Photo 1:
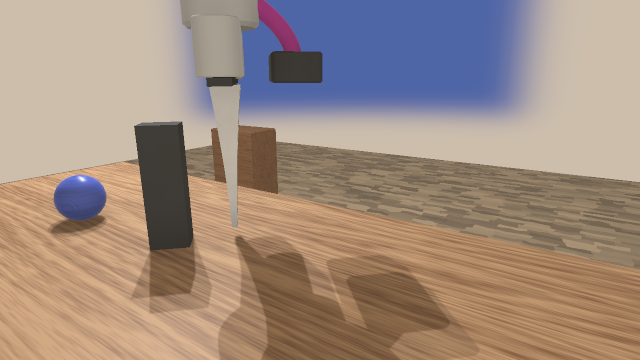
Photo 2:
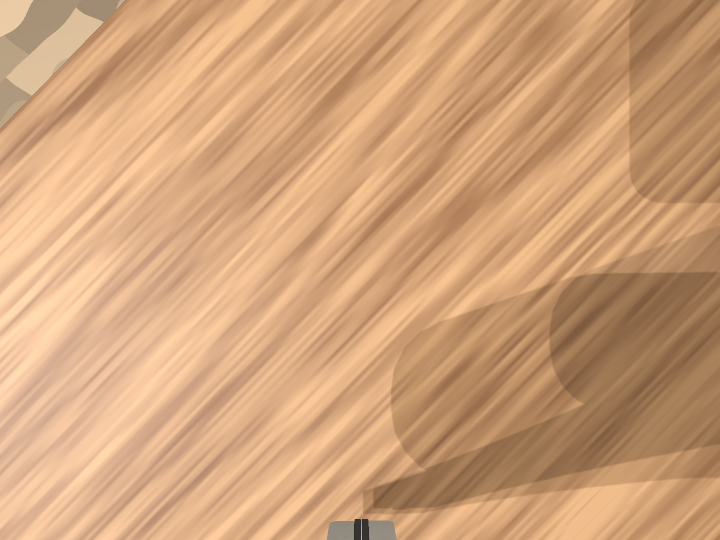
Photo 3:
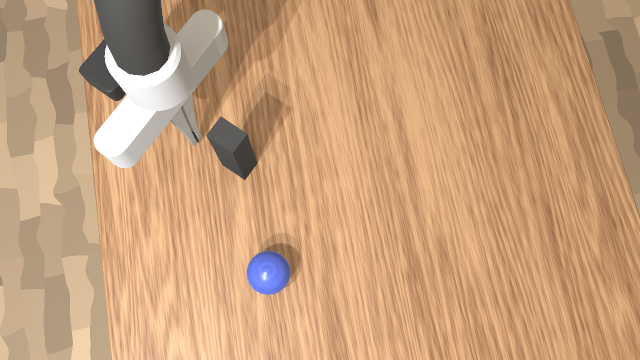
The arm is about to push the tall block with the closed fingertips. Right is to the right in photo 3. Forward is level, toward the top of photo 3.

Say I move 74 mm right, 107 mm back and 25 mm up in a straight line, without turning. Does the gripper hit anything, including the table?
Yes
